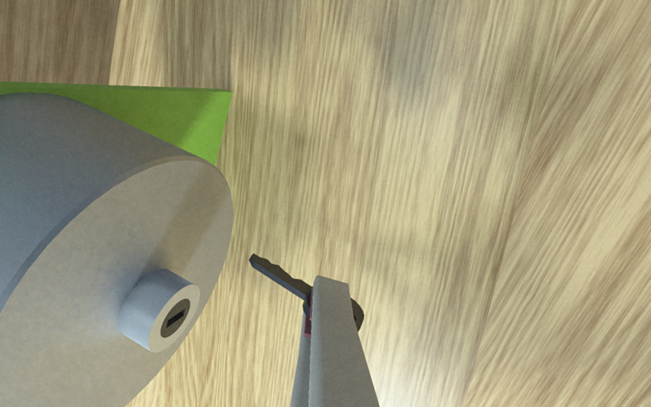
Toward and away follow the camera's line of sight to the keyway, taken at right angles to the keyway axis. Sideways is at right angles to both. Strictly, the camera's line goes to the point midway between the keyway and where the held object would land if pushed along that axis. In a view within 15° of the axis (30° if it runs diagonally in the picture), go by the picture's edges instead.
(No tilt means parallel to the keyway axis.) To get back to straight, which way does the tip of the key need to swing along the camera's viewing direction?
Away from the camera

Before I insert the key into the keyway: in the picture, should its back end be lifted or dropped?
Lifted

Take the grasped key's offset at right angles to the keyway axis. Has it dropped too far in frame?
No

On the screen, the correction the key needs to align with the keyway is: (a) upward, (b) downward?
(b) downward

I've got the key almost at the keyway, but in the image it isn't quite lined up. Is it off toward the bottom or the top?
top

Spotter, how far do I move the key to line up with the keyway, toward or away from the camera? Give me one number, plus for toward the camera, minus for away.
+26.0 mm

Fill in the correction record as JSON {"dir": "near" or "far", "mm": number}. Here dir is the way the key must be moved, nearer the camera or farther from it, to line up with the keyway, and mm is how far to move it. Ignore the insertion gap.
{"dir": "near", "mm": 26.0}
